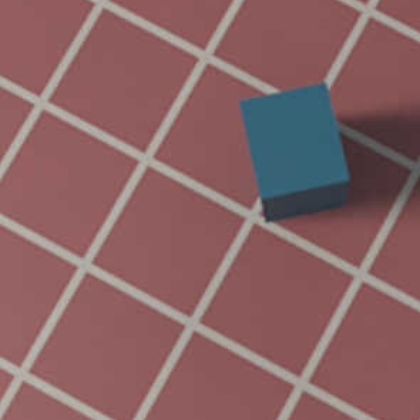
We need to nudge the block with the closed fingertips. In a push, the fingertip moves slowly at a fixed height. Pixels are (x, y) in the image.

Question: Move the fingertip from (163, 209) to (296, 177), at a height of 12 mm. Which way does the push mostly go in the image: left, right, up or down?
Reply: right

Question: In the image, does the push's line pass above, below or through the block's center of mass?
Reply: Below it

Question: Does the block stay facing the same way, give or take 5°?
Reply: No
